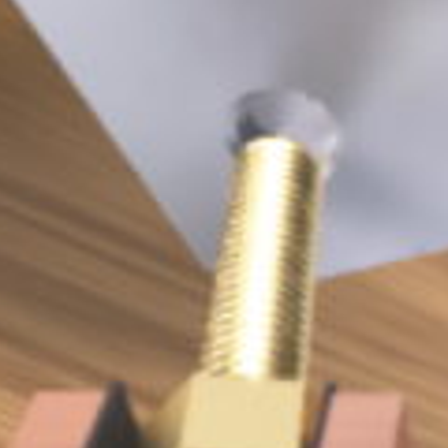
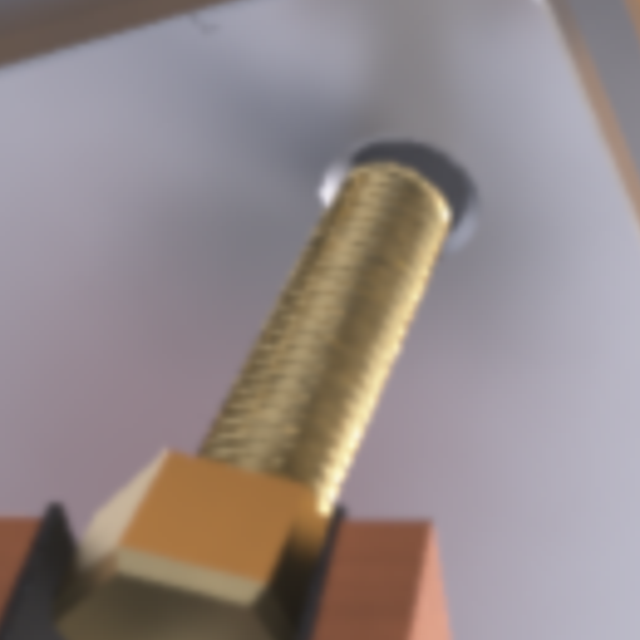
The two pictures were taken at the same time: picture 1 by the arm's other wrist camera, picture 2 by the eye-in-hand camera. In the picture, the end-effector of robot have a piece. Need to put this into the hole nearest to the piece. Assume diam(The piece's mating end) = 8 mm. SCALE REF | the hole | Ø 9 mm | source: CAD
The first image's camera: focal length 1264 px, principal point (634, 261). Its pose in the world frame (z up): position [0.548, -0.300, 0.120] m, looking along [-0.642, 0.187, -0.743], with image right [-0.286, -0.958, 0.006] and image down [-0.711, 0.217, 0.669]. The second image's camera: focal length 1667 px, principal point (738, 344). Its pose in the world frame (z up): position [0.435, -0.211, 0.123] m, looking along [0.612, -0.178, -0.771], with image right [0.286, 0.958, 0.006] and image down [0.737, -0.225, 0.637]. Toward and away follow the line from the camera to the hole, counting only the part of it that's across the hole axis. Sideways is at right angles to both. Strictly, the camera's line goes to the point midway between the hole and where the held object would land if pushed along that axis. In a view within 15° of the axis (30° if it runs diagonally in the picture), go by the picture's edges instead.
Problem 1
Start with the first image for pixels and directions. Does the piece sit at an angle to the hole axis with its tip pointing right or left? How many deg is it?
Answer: Left, 6 deg
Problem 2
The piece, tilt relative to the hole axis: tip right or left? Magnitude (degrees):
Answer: Left, 6 deg
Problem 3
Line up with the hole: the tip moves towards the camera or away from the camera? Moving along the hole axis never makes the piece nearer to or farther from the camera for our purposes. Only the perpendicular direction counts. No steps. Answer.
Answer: Towards
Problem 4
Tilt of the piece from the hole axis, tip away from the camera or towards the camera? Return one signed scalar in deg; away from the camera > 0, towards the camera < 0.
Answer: 3
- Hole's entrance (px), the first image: (283, 138)
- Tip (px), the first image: (279, 171)
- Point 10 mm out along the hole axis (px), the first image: (260, 208)
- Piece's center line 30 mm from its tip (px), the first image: (246, 425)
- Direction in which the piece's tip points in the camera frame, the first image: [-0.13, -0.66, 0.74]
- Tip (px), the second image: (392, 209)
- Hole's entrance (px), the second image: (402, 201)
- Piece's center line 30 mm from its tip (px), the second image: (239, 531)
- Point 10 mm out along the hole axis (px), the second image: (378, 289)
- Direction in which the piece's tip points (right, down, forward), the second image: [0.11, -0.64, 0.76]
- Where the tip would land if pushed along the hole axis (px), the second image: (399, 184)
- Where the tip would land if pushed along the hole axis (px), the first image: (286, 150)
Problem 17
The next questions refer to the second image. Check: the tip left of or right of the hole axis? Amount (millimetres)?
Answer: Left, 0.5 mm
